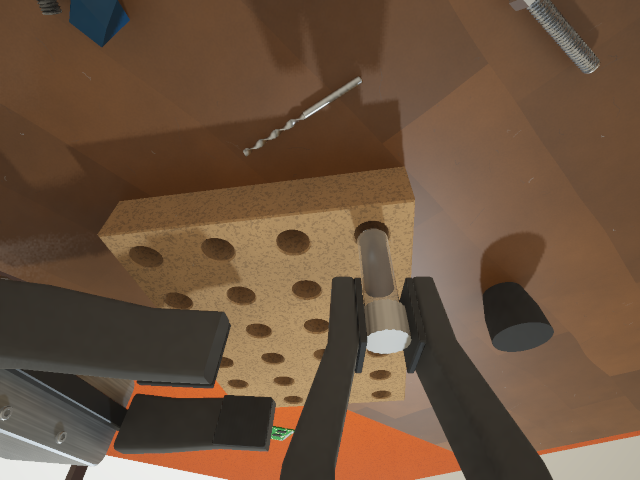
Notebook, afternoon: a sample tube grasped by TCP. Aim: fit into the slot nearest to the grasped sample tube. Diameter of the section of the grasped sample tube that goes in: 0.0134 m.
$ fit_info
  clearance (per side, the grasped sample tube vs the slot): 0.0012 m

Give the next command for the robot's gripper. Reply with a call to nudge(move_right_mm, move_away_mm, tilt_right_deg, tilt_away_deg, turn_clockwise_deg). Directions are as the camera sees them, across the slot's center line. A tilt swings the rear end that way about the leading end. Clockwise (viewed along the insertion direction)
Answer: nudge(-0.1, 0.1, 0, 0, 0)
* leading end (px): [372, 238]
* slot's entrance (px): [371, 234]
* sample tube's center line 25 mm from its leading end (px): [378, 282]
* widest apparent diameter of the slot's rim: 35 px
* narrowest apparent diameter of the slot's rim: 25 px
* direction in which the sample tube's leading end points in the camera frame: [0.00, -0.70, 0.72]
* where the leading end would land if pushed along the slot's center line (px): [371, 234]
